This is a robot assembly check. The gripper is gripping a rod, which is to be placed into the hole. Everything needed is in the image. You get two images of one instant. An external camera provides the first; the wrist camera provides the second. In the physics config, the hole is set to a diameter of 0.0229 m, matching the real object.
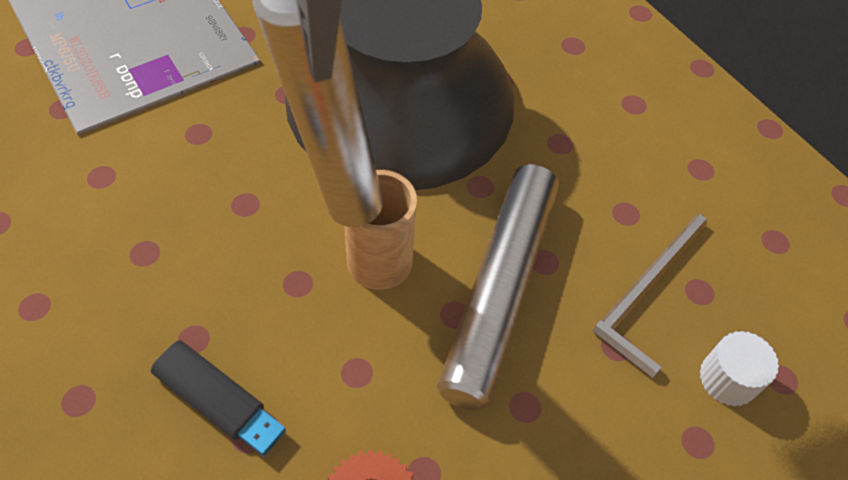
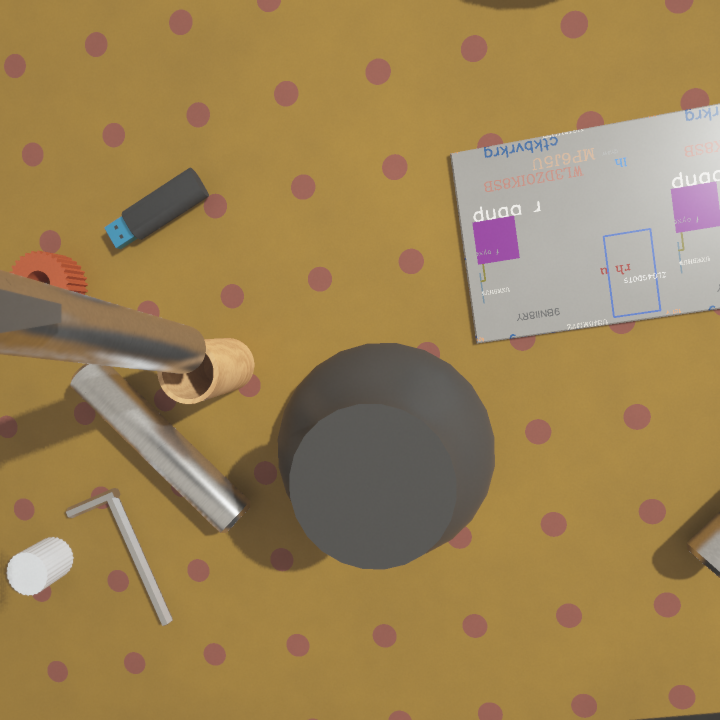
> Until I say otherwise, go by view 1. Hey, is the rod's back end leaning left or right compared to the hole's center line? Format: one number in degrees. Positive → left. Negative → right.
7.0

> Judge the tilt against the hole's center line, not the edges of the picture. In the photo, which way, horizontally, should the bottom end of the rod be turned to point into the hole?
Left

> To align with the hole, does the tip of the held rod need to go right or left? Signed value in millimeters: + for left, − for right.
-9

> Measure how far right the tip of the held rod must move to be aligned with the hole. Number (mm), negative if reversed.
9

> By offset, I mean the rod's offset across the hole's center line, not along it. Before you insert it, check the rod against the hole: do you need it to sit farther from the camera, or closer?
Farther

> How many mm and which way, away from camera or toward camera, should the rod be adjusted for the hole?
3 mm away from the camera.

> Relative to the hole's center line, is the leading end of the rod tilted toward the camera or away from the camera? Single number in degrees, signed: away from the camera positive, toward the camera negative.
4.9
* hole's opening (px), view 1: (379, 199)
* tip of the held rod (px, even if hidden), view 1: (355, 205)
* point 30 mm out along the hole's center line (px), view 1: (380, 147)
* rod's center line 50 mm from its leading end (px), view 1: (332, 125)
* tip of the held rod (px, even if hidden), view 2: (185, 350)
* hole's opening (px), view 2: (187, 372)
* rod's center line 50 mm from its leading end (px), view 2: (106, 334)
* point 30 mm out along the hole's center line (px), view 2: (148, 379)
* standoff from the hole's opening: 1 mm
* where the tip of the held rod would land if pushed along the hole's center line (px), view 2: (187, 349)
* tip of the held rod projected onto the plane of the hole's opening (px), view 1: (355, 207)

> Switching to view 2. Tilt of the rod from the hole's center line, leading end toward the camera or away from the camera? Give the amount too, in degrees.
toward, 0.9°

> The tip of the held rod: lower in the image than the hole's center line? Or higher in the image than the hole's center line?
higher

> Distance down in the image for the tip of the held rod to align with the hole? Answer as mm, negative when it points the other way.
9

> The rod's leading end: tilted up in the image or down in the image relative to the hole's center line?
down
